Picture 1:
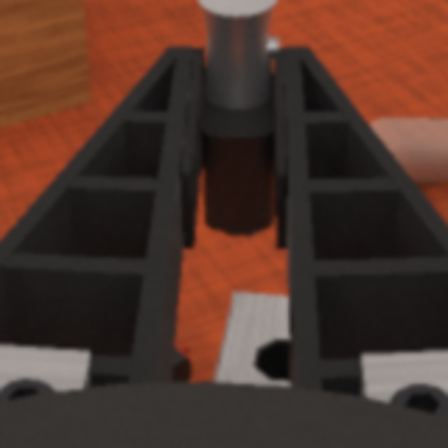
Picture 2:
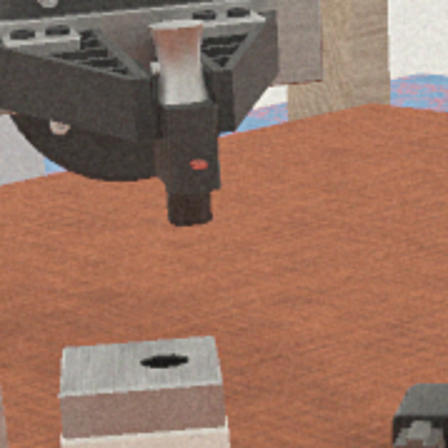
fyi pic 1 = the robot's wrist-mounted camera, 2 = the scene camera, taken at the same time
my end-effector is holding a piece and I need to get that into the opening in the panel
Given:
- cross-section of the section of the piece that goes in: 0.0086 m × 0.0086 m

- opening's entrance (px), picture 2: x=164, y=361
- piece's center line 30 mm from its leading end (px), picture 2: x=180, y=73
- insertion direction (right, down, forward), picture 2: [0.09, 0.94, 0.34]
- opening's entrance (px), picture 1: x=284, y=359
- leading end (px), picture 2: x=190, y=221
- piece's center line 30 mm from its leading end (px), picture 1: x=238, y=55
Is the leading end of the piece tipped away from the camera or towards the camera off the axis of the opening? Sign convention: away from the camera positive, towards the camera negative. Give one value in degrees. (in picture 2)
0
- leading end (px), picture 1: x=240, y=220
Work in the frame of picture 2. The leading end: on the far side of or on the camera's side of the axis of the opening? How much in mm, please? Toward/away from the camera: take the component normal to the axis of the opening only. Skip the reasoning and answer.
camera's side, 1.6 mm
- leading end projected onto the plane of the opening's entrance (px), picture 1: x=242, y=348
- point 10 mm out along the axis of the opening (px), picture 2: x=161, y=315
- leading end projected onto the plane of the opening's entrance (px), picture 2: x=199, y=360
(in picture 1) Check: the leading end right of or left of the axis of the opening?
left
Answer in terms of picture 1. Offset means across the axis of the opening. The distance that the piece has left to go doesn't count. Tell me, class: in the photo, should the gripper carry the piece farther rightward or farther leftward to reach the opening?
It should carry it farther rightward.
